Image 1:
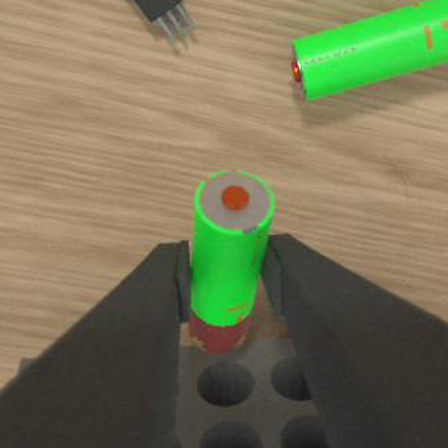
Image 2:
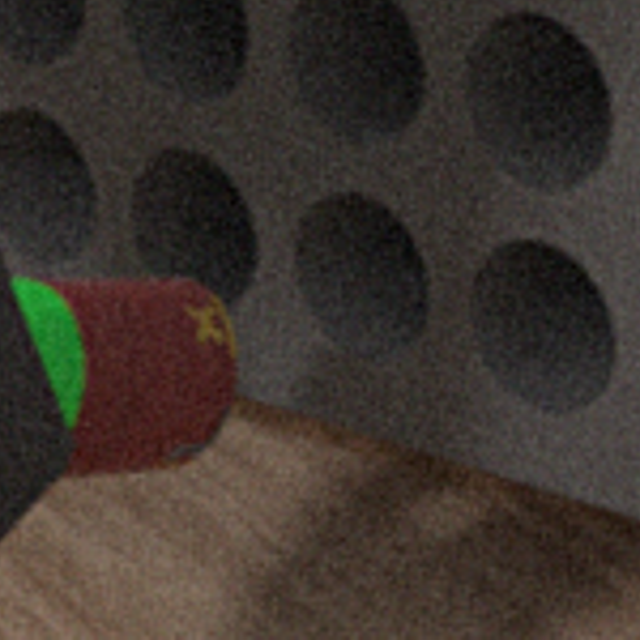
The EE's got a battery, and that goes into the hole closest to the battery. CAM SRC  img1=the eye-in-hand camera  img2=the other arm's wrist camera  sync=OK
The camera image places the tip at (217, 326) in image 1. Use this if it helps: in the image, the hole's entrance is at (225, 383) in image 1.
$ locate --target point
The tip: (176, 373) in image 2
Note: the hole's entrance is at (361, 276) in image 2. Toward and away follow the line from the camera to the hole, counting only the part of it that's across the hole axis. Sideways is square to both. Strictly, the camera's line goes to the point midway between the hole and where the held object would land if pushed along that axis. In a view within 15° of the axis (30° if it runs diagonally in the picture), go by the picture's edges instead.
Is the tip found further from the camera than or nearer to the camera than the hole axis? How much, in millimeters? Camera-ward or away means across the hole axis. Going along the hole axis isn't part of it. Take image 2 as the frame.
1.0 mm nearer
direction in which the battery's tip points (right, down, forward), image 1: [-0.04, 0.56, 0.83]
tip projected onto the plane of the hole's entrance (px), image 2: (369, 274)
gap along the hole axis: 21.1 mm
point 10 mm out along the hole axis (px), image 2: (273, 321)
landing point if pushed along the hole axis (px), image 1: (221, 385)
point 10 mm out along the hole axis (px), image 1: (223, 356)
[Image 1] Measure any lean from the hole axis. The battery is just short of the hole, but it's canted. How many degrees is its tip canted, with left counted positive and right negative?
+6°
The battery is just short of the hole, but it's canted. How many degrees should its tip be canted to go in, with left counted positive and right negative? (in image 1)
-6°
